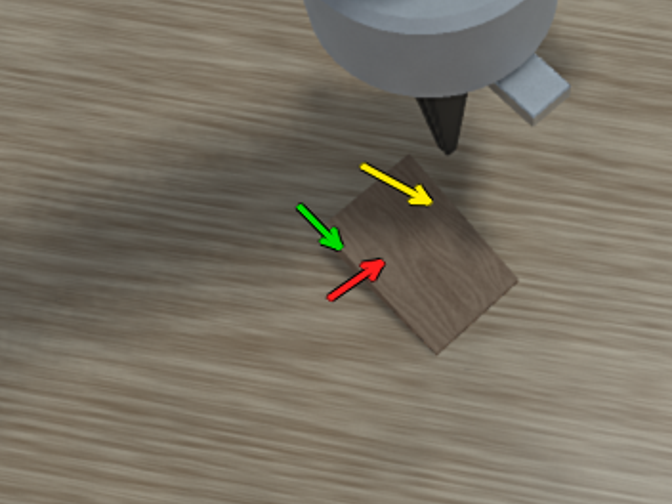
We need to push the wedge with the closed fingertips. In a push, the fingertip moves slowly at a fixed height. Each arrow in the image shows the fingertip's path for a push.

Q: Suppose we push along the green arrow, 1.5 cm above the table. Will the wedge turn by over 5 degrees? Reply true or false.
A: true
